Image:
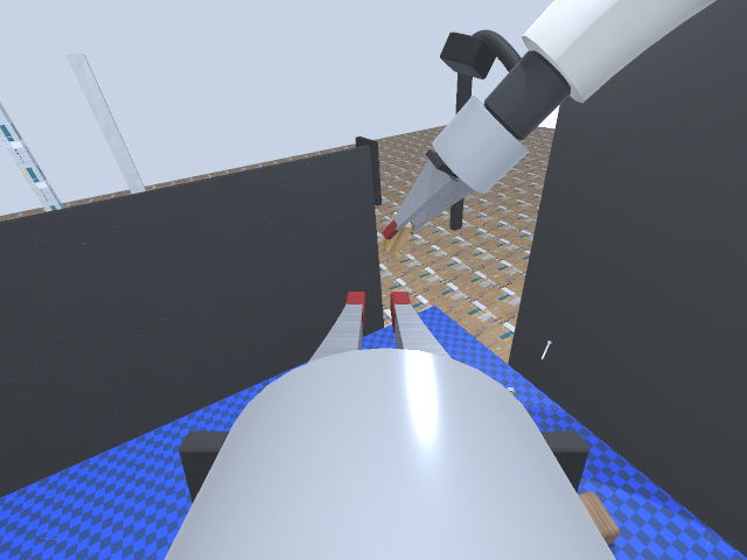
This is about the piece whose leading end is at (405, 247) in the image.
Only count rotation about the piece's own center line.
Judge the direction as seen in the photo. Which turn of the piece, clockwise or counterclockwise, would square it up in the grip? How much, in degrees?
Clockwise, 16°
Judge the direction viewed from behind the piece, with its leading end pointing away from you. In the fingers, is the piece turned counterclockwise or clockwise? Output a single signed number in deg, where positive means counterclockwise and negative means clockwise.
-16
